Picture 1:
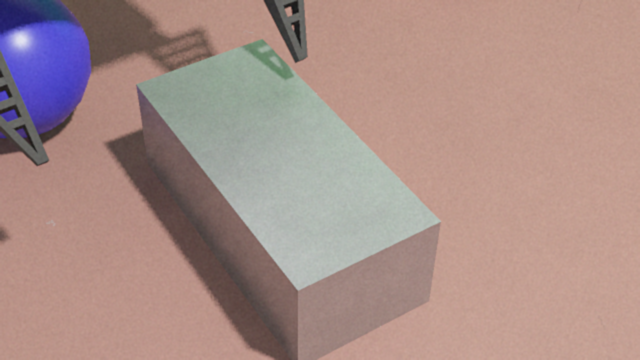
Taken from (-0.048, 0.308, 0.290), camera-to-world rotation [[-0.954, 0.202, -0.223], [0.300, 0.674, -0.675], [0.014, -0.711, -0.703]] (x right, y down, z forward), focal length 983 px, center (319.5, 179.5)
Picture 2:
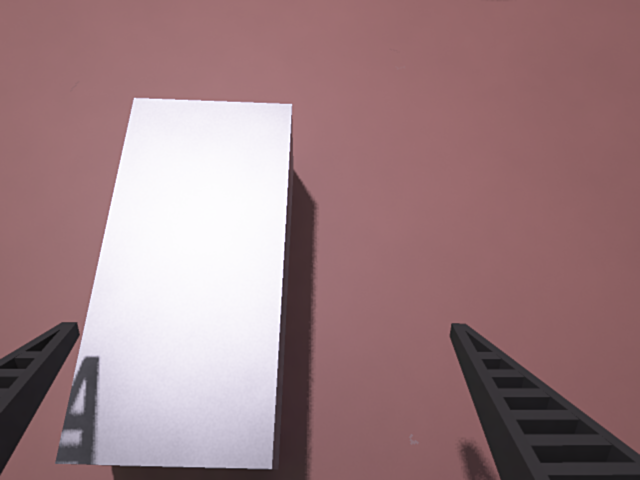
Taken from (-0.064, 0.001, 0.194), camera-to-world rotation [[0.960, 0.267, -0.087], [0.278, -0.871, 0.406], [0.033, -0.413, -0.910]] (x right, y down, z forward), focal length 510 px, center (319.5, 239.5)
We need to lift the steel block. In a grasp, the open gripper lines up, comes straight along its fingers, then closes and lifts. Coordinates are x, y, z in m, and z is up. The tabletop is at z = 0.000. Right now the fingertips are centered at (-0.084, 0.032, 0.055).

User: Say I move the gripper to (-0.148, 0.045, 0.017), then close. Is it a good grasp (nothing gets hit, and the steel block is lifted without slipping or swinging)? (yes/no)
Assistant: no
